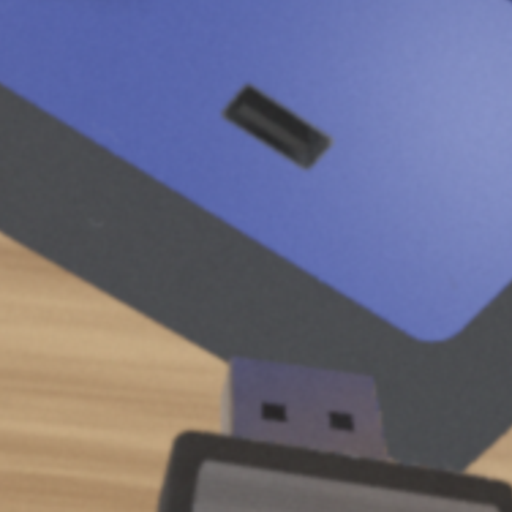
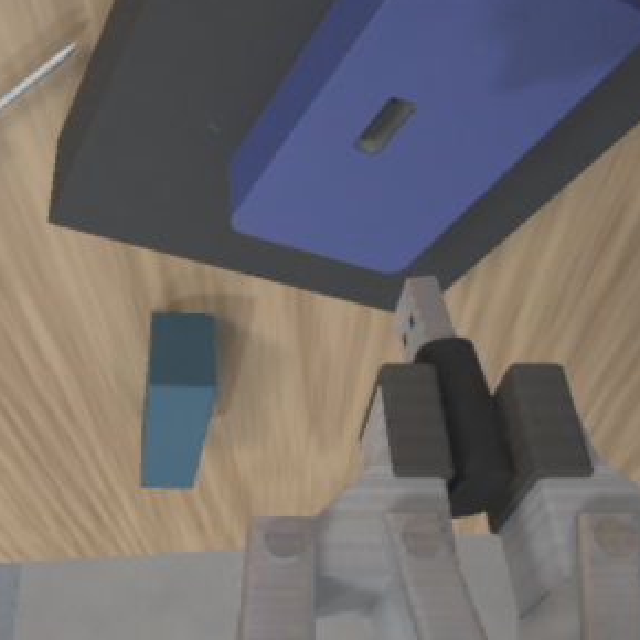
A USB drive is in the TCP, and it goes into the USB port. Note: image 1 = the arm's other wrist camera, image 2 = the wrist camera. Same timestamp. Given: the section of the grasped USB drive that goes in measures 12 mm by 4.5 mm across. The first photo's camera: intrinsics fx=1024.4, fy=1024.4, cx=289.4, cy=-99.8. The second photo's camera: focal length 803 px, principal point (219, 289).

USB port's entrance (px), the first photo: (277, 127)
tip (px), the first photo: (296, 387)
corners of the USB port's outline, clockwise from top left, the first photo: (247, 84), (333, 140), (307, 169), (221, 114)
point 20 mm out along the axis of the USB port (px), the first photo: (279, 242)
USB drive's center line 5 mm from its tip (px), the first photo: (300, 433)
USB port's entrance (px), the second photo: (383, 126)
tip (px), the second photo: (413, 298)
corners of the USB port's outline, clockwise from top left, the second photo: (392, 97), (415, 106), (375, 154), (352, 146)
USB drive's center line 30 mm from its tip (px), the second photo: (472, 484)
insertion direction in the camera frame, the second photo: [-0.03, -0.81, 0.59]
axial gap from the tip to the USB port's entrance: 36.6 mm
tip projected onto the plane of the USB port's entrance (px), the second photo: (377, 133)
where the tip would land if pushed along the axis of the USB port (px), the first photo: (289, 135)
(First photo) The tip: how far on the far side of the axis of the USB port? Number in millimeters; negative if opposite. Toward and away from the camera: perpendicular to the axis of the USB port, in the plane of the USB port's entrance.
+1.1
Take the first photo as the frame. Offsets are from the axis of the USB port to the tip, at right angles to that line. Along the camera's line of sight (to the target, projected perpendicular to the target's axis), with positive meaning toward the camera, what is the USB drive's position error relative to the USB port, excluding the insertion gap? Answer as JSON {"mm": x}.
{"mm": -1.1}
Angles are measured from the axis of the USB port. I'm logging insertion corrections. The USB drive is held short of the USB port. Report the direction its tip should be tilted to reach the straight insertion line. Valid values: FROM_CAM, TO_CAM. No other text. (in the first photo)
TO_CAM
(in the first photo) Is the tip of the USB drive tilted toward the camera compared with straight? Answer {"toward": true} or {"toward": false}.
{"toward": false}
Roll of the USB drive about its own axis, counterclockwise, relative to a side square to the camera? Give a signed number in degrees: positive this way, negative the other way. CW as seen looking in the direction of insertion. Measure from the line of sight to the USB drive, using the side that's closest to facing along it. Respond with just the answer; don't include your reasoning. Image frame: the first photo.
-17
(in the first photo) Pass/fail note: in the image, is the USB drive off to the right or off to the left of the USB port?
Off to the right
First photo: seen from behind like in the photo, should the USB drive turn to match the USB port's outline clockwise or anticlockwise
clockwise
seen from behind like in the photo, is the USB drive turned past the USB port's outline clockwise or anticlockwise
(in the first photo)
anticlockwise
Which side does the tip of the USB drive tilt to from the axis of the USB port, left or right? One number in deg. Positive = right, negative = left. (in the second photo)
-5
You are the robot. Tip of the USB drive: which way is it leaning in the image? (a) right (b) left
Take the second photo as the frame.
b
